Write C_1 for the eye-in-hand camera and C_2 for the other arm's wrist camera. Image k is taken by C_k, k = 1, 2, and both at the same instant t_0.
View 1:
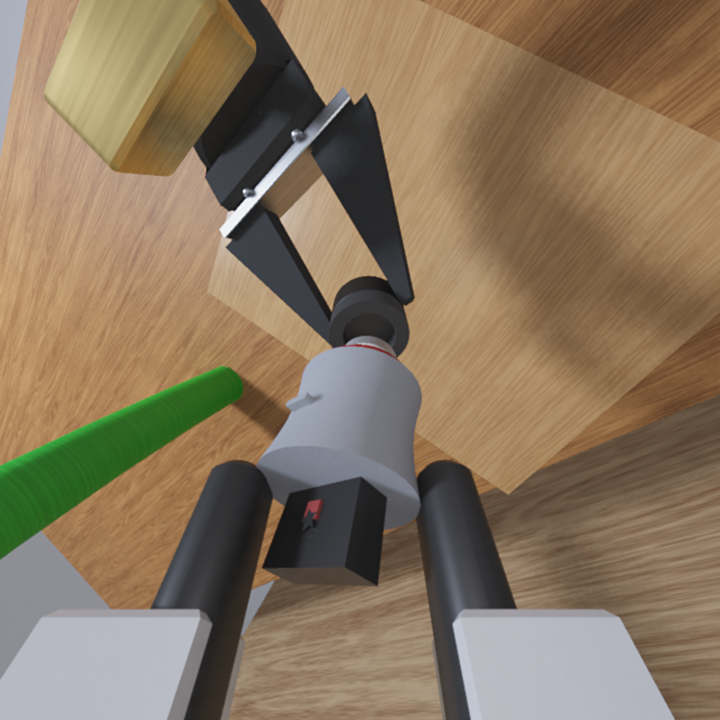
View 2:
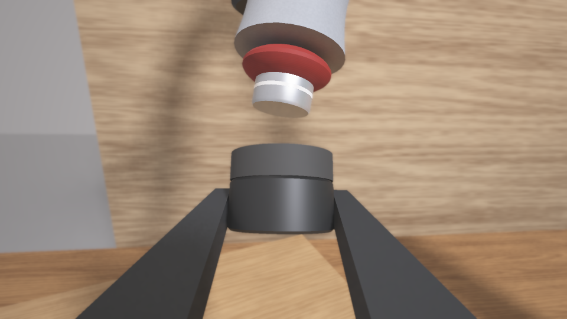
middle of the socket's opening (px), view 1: (369, 337)
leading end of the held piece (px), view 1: (369, 357)
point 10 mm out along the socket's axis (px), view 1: (369, 351)
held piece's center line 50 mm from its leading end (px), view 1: (337, 487)
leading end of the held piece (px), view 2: (280, 110)
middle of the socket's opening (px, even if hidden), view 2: (282, 155)
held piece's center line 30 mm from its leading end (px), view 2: (293, 28)
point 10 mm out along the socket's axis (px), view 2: (282, 127)
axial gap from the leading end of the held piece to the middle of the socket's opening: 15.7 mm
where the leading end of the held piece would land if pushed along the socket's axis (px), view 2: (279, 154)
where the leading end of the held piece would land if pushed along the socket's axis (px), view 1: (368, 333)

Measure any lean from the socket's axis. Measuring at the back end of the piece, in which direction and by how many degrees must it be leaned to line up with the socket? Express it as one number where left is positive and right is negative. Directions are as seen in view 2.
+8.1°

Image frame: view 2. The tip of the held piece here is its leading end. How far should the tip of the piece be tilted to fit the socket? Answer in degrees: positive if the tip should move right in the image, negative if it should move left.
+8.1°

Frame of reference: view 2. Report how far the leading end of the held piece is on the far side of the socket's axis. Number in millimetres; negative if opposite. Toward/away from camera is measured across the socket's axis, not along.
-1.7

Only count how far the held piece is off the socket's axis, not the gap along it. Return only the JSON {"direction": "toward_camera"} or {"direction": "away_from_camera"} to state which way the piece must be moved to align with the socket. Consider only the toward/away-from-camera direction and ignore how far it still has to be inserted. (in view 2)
{"direction": "away_from_camera"}

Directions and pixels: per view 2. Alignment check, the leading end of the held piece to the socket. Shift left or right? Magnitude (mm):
right, 0.8 mm

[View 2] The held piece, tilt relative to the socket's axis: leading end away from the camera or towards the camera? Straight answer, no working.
away

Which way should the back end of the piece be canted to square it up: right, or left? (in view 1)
It should be canted right.
